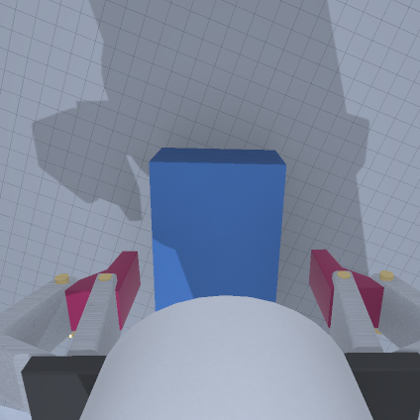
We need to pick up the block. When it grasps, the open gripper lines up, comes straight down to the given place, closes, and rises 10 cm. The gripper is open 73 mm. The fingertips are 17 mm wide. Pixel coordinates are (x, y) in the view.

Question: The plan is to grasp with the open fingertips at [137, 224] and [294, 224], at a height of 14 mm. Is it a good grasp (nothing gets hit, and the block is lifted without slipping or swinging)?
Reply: Yes.
